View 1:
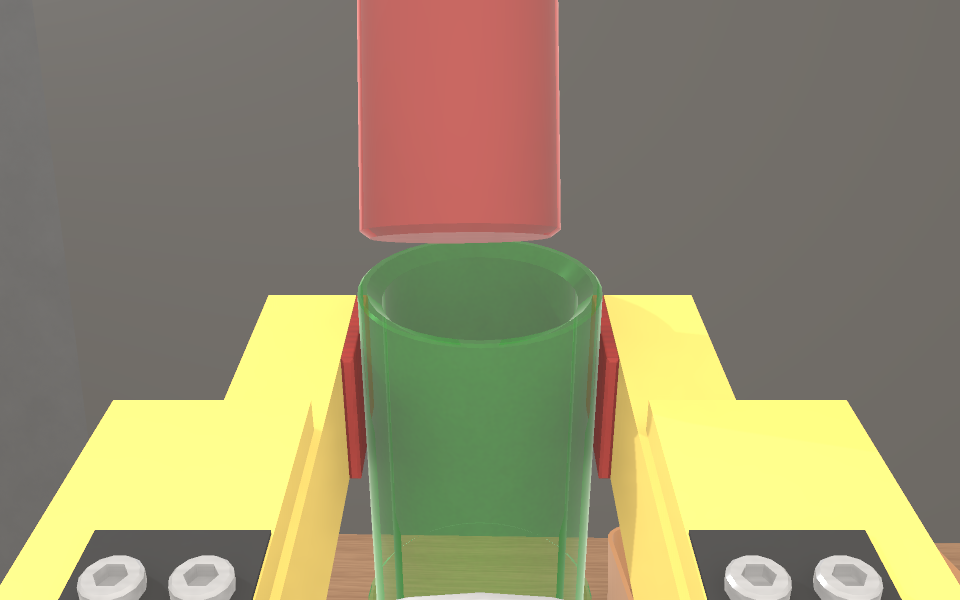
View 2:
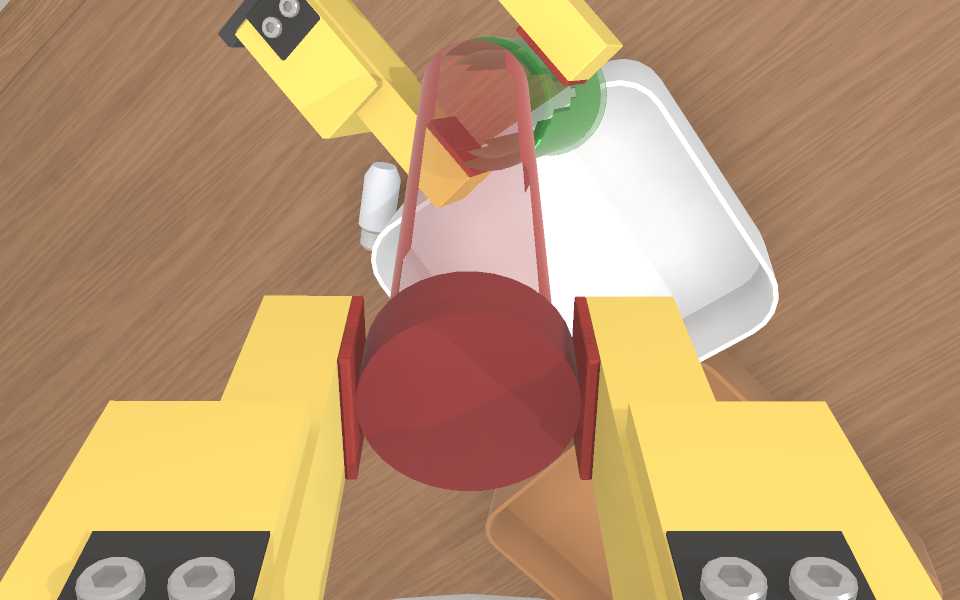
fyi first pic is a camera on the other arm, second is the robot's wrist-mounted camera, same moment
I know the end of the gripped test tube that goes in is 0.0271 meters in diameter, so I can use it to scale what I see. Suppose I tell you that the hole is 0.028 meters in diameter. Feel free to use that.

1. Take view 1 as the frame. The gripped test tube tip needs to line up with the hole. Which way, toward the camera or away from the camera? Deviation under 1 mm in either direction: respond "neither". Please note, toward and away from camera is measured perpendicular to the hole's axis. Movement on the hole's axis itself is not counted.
away
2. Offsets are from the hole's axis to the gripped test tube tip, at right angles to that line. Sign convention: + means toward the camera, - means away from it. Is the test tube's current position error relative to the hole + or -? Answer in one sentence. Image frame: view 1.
The error is +.
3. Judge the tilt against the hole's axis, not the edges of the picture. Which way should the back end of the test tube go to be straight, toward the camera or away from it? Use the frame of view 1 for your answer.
Toward the camera, by 27°.
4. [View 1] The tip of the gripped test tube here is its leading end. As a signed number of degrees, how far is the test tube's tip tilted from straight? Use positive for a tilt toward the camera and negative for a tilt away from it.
+27°
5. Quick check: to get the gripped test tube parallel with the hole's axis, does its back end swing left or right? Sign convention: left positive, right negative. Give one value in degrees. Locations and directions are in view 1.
0
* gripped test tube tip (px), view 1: [460, 238]
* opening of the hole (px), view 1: [480, 285]
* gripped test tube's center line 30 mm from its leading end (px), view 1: [457, 15]
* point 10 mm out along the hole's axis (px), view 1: [480, 219]
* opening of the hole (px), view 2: [486, 105]
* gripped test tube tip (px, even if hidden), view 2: [474, 90]
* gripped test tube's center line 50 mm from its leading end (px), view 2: [473, 177]
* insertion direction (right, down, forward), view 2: [0.34, -0.23, 0.91]
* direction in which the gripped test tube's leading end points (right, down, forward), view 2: [0.00, -0.54, 0.84]
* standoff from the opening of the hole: 9 mm
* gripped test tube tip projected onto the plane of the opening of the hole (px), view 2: [486, 89]
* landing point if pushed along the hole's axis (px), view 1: [461, 294]
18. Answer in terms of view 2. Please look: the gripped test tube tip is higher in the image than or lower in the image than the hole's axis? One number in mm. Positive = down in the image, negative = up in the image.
-4
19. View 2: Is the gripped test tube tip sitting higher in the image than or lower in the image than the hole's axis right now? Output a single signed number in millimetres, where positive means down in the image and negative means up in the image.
-4
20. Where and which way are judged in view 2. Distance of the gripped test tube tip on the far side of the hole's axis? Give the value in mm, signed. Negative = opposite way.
0
